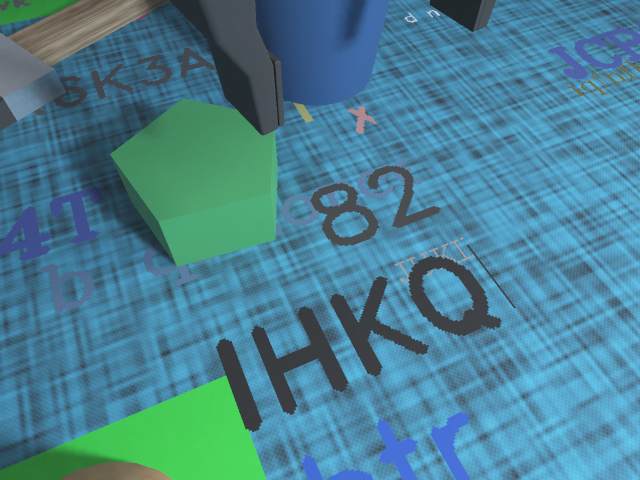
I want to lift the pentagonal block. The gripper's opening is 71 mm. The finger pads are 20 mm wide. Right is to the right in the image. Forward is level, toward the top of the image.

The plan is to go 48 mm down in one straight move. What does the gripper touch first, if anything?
The pentagonal block
